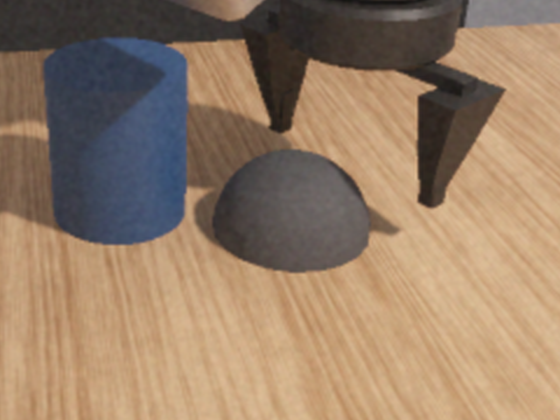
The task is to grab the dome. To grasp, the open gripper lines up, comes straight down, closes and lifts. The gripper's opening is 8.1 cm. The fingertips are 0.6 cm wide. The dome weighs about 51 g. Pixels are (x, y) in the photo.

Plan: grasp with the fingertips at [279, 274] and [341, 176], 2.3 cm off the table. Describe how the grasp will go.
A finger hits the dome on the way in.
